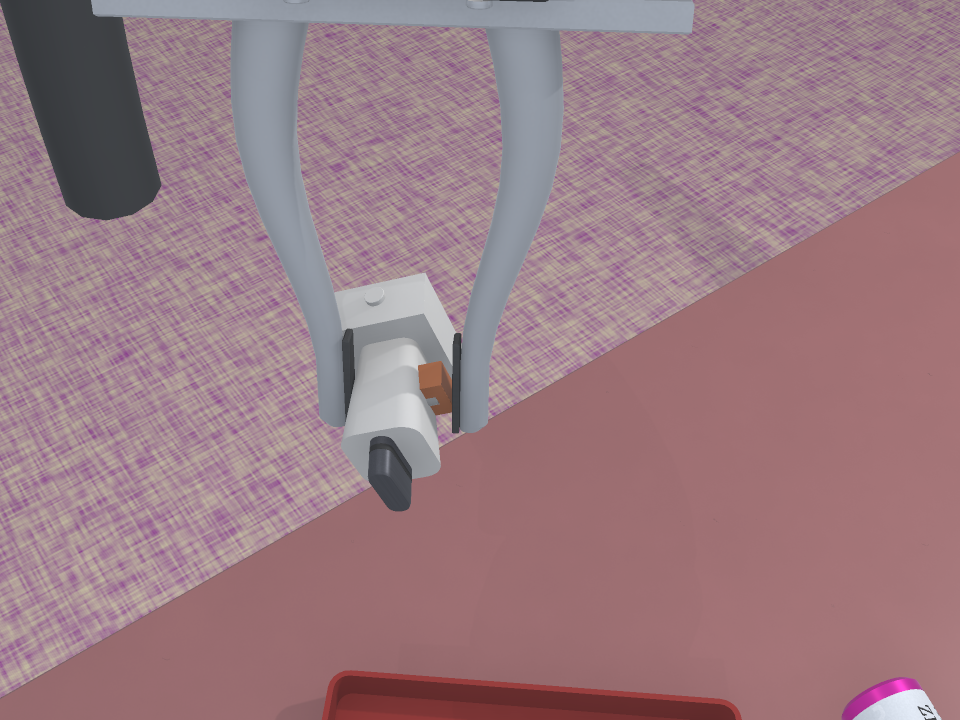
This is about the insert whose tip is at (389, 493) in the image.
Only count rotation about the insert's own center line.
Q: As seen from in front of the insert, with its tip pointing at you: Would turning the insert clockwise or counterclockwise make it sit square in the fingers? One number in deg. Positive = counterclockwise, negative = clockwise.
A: -17
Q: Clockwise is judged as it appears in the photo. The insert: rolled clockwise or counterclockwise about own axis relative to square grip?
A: counterclockwise
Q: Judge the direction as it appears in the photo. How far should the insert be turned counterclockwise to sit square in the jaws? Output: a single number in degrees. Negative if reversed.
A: -17
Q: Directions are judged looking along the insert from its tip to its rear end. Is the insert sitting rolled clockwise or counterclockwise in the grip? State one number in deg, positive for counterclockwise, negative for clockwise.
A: 17
